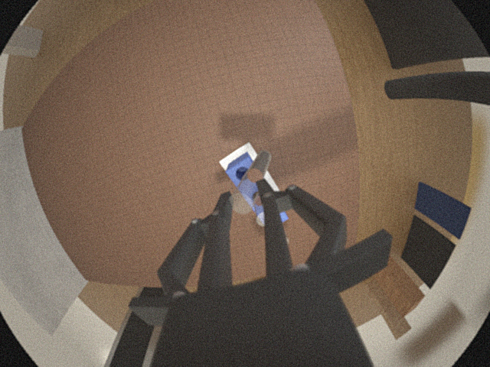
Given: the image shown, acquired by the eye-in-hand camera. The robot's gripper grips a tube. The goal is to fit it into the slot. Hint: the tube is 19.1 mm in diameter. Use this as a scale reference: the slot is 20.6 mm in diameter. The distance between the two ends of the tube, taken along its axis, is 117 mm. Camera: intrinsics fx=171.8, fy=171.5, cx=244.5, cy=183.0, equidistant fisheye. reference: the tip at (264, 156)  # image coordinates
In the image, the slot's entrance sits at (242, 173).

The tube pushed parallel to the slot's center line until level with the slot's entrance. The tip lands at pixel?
(263, 155)
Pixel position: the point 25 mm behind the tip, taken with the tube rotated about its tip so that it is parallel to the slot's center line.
(267, 159)
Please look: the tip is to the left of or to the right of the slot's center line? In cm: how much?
2.9 cm right
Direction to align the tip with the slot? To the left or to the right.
left
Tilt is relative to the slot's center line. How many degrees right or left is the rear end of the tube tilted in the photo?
16° left.
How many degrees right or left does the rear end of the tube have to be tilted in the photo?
16° right.
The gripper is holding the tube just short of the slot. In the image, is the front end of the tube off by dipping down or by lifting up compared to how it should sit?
up
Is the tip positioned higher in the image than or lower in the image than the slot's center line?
higher
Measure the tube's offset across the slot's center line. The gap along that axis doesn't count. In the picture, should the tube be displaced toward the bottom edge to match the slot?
Yes
